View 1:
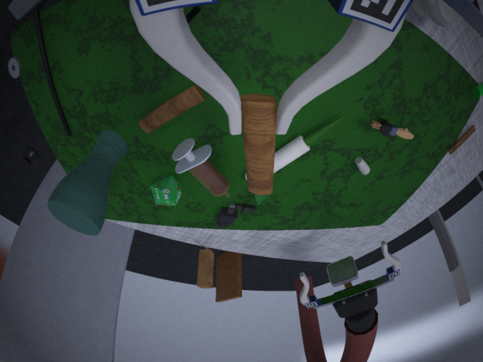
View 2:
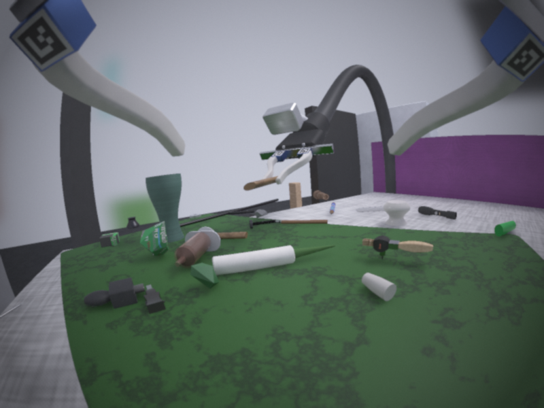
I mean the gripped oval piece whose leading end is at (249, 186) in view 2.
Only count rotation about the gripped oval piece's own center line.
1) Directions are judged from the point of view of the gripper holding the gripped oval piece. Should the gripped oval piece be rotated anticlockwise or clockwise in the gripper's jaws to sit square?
Anticlockwise

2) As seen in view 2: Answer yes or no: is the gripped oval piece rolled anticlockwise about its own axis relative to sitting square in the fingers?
Yes

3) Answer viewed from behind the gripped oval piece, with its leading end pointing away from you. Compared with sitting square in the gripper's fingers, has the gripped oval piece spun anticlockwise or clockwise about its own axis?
Clockwise

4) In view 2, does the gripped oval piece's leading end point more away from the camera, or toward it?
Toward
